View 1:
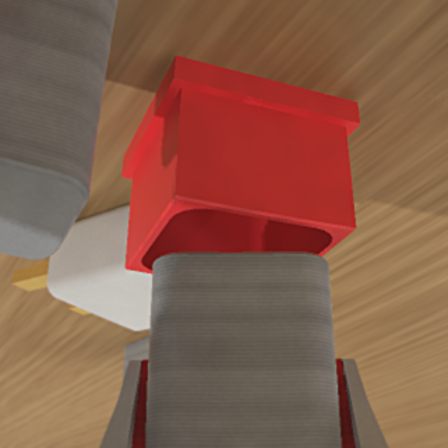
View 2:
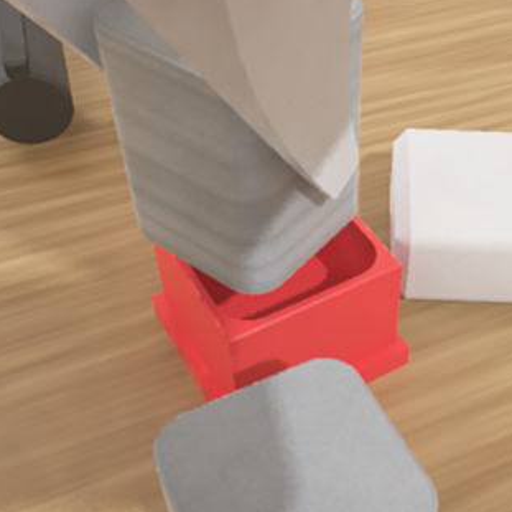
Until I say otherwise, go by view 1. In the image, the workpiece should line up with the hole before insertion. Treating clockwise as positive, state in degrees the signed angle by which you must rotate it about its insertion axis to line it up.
+22.3°
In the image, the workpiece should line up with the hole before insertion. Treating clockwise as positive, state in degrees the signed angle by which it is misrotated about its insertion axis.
-22.3°
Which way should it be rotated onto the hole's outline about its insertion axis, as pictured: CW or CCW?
CW
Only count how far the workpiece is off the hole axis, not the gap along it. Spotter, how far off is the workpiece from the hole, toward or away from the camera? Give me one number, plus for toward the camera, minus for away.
+3.9 mm
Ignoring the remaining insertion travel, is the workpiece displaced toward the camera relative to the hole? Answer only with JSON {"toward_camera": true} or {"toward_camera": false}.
{"toward_camera": true}
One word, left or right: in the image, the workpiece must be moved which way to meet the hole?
left
